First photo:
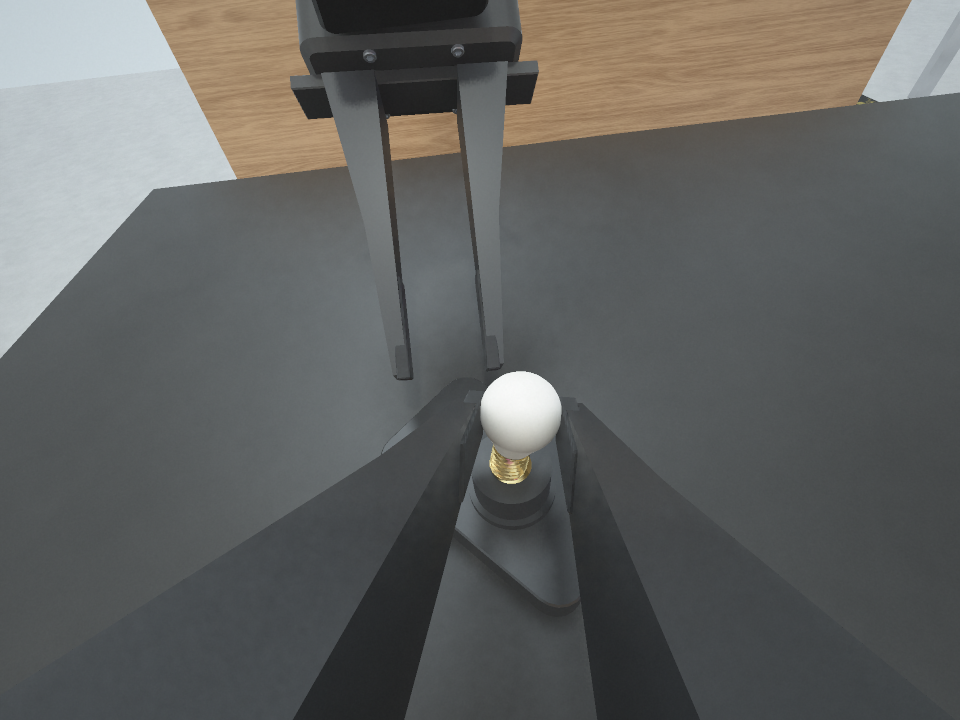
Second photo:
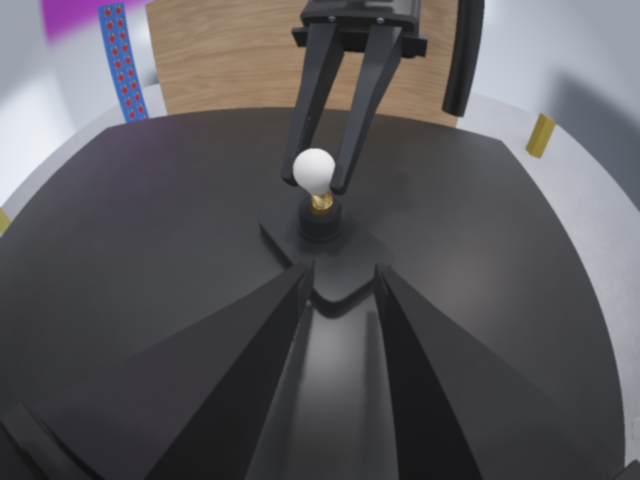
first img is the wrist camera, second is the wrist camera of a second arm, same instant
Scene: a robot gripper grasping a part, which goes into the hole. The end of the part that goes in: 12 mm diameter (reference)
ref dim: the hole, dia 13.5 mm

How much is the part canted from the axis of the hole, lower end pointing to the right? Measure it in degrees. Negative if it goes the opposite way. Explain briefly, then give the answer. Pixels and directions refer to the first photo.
Lower end at (507, 465)
30 mm back along its center line: (522, 402)
If it were straight, that would be at (504, 412)
The difference has a component of 18.8 px to the right
At about 3.71 px/mm, that's 18.8 / 3.71 = 5.1 mm
Its back end leans asin(5.1 / 30) = 10° that way, so its lower end points to the left
Answer: -10
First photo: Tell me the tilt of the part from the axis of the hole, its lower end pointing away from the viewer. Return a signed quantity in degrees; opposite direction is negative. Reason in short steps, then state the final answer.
Lower end at (507, 465)
30 mm back along its center line: (522, 402)
If it were straight, that would be at (504, 412)
The difference has a component of 10.9 px away from the viewer
At about 3.04 px/mm, that's 10.9 / 3.04 = 3.6 mm
Its back end leans asin(3.6 / 30) = 7° that way, so its lower end points toward the viewer
Answer: -7
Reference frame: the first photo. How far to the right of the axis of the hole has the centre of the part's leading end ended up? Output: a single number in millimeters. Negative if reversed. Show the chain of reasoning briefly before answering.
Lower end at (507, 465), hole at (511, 464)
Gap along the axis ≈ 2.5 mm
Pushed straight in, it lands at (507, 469)
Its miss has a component of 3.6 px to the left
Scale that way ≈ 3.07 px/mm
Offset = 3.6 / 3.07 = 1.2 mm
Answer: -1.2
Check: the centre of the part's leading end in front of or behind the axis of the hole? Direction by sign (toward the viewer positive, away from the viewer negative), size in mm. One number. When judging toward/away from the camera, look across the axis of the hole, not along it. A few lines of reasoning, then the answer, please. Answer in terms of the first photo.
The first photo: lower end at (507, 465), hole at (511, 464)
The second photo: lower end at (322, 203), hole at (320, 207)
Let g be the gap along the axis, d the offset away from the first photo's camera, and s the offset to the right in the first photo
s ≈ -1.2 mm
In the first photo it looks -0.4 mm out along the axis: 0.46 g + 0.89 d + 0.01 s = -0.4
In the second photo it looks 2.8 mm out along the axis: 0.75 g - 0.64 d + 0.15 s = 2.8
Solving: g = 2.5 mm, d = -1.7 mm
Answer: 1.7
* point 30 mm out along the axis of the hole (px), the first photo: (508, 412)
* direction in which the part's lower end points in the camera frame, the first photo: [-0.10, 0.75, 0.66]
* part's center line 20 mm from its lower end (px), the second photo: (316, 178)
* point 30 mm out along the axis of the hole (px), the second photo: (320, 166)
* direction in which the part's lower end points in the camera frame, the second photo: [0.18, 0.59, 0.79]
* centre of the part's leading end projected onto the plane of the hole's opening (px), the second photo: (322, 206)
